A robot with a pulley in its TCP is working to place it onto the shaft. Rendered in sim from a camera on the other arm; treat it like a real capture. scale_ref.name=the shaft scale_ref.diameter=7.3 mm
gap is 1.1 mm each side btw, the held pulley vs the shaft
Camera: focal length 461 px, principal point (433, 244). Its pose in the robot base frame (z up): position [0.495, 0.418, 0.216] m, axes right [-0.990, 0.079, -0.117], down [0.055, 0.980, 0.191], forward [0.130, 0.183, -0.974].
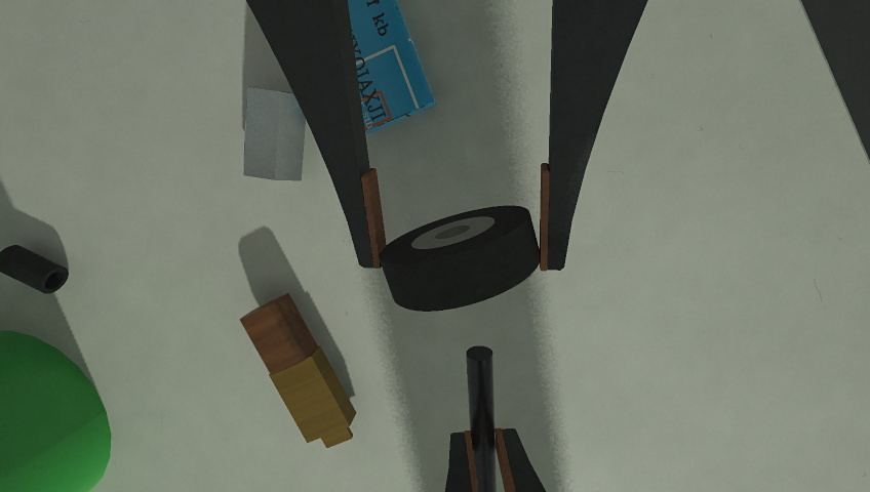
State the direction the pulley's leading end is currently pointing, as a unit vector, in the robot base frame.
[-0.21, 0.97, -0.10]
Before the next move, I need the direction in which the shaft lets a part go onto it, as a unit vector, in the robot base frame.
[0.03, 0.99, -0.16]
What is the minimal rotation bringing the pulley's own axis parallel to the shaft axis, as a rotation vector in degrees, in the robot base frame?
[-3, -2, -13]
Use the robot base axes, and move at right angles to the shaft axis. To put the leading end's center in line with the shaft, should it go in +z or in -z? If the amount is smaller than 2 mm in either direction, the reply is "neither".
+z
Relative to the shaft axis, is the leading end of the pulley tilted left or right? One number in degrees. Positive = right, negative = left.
13
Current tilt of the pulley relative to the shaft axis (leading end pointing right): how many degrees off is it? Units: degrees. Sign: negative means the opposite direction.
13
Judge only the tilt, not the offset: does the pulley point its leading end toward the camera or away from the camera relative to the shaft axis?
toward
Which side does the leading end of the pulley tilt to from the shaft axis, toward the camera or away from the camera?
toward
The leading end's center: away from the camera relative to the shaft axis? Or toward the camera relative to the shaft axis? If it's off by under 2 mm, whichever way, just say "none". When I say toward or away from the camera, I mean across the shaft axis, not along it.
away
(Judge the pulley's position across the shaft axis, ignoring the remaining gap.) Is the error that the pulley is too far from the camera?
Yes
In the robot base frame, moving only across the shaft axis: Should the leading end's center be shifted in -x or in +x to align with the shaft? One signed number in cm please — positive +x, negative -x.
-0.29
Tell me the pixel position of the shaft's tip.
(479, 353)
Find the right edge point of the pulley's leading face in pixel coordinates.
(540, 256)
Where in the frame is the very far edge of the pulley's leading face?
(466, 253)
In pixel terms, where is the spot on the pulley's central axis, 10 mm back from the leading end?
(455, 241)
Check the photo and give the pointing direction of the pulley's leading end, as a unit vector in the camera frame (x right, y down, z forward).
[0.29, 0.92, 0.25]
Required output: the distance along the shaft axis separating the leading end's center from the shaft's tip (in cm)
2.11 cm
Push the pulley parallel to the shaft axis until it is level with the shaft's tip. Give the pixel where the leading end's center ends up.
(469, 344)
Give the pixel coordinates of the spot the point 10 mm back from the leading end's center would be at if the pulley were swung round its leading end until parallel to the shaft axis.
(464, 240)
